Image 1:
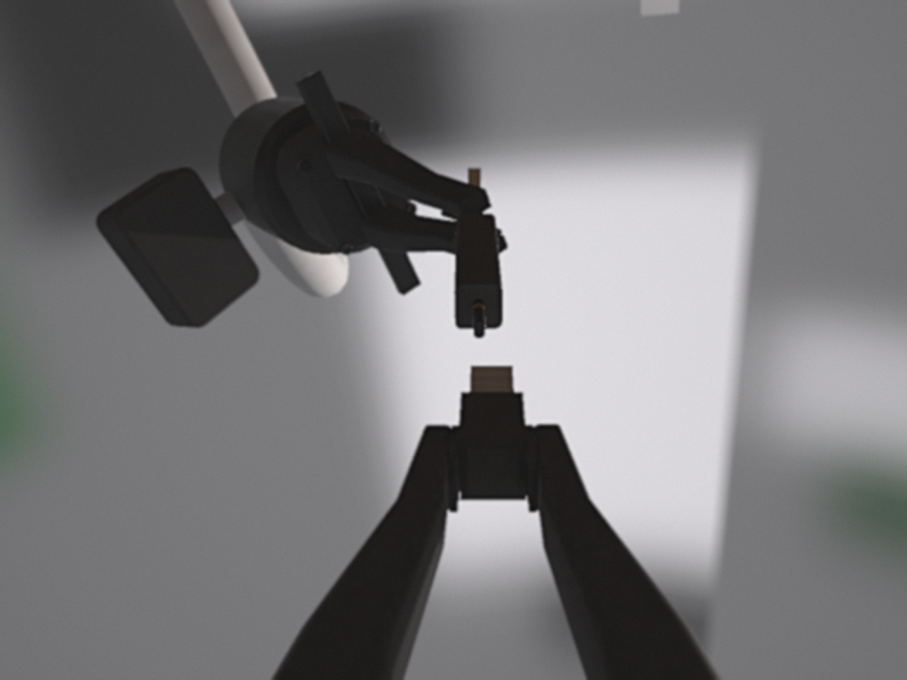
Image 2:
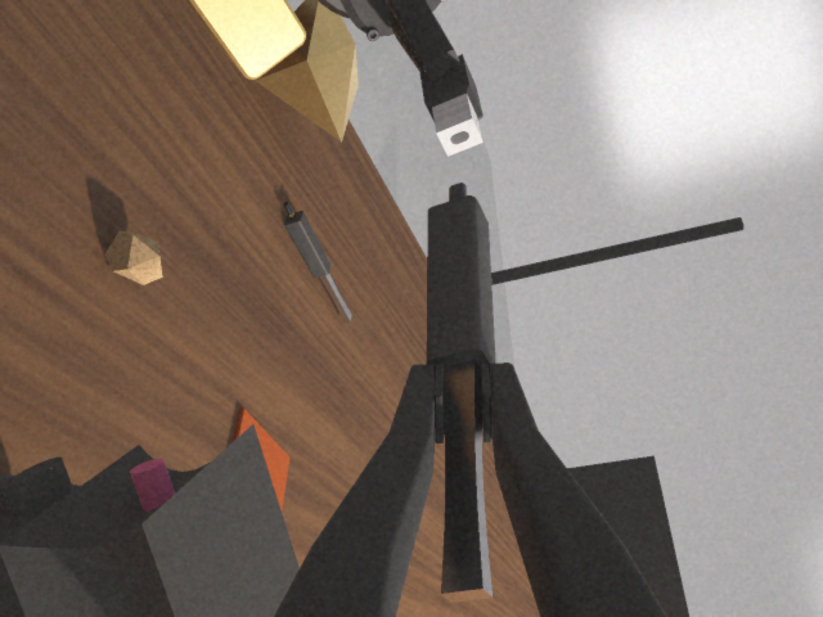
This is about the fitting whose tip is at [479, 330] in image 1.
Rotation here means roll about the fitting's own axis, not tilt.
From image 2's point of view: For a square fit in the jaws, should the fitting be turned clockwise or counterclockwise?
Clockwise
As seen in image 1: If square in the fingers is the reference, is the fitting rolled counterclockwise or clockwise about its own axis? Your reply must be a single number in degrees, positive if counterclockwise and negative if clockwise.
-20
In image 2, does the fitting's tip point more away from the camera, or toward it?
Away
